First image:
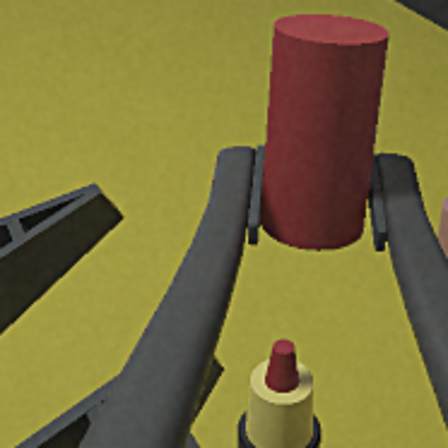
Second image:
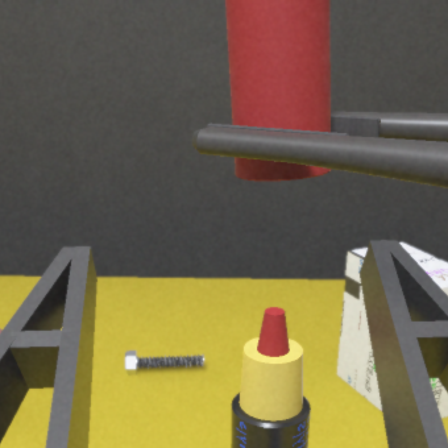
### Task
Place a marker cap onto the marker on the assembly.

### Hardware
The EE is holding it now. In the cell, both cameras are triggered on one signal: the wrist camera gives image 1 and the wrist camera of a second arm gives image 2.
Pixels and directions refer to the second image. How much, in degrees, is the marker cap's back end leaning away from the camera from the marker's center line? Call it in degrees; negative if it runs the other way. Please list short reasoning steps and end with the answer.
If it were straight, the marker cap would be seen about 77° from end-on
It's seen about 81° from end-on
Its back end leans 81 - 77 = 4° away from the camera, so its bottom points toward the camera
=> 4

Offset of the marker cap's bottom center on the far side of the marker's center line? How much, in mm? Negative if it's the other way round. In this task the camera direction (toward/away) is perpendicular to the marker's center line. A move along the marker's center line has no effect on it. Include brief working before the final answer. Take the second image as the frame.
The second image: bottom at (282, 173), marker at (274, 311)
The first image: bottom at (311, 225), marker at (283, 346)
Let g be the gap along the axis, d the offset away from the second image's camera, and s the offset to the right in the second image
s ≈ 0.4 mm
In the second image it looks 25.5 mm out along the axis: 0.91 g + 0.41 d = 25.5
In the first image it looks 3.6 mm across the axis (right is positive): 0.92 d + 0.38 s = 3.6
Solving: g = 26.3 mm, d = 3.7 mm
=> 3.7

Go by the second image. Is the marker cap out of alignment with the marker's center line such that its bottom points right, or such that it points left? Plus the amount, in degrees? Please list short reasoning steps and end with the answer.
Bottom at (282, 173)
20 mm back along its center line: (279, 56)
If it were straight, that would be at (287, 56)
The difference has a component of 8.9 px left
At about 5.83 px/mm, that's 8.9 / 5.83 = 1.5 mm
Its back end leans asin(1.5 / 20) = 4° that way, so its bottom points right
=> 4° right

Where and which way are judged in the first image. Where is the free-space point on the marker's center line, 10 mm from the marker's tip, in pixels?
(286, 303)

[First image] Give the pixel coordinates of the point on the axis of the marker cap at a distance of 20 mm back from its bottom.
(322, 114)

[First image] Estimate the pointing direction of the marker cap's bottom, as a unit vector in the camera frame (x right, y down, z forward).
[-0.06, 0.91, 0.40]

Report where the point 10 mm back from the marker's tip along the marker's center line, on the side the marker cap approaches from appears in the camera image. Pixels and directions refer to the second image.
(276, 263)

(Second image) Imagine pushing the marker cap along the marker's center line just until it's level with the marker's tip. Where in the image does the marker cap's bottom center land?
(277, 303)

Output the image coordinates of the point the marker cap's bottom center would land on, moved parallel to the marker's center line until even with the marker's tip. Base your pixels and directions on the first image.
(303, 343)

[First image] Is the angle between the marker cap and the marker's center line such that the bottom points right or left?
left

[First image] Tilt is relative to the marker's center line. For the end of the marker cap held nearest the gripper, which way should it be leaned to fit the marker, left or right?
left
